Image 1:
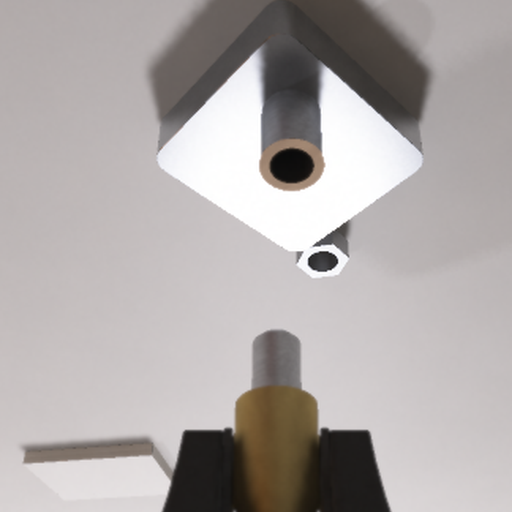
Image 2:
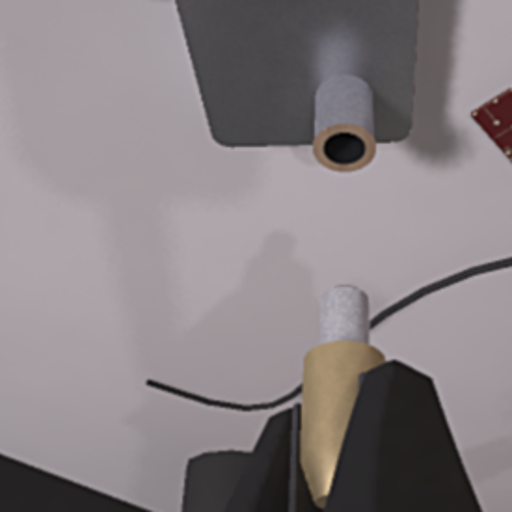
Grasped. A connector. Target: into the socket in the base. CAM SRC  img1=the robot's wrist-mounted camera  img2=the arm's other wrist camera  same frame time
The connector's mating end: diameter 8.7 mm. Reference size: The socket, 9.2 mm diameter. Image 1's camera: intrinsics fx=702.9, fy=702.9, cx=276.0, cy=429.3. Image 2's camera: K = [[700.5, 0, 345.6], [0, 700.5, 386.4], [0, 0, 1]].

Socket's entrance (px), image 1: (291, 166)
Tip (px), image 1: (276, 338)
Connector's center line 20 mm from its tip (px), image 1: (276, 437)
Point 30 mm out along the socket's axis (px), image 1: (293, 283)
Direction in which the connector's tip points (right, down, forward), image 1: [0.00, -0.89, 0.46]
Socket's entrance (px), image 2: (344, 148)
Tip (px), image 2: (344, 294)
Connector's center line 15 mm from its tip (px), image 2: (344, 367)
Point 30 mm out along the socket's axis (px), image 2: (344, 262)
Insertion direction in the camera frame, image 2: [0.00, -0.89, 0.46]
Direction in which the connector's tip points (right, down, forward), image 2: [0.00, -0.89, 0.46]
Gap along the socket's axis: 40 mm
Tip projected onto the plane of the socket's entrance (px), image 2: (344, 133)
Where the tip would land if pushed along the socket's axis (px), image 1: (276, 177)
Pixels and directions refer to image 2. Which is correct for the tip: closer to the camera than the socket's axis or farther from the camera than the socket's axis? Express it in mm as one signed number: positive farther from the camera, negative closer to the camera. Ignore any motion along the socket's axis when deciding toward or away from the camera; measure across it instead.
-4
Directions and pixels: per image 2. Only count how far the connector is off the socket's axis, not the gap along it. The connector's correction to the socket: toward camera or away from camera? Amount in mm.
Away from camera, 4 mm.
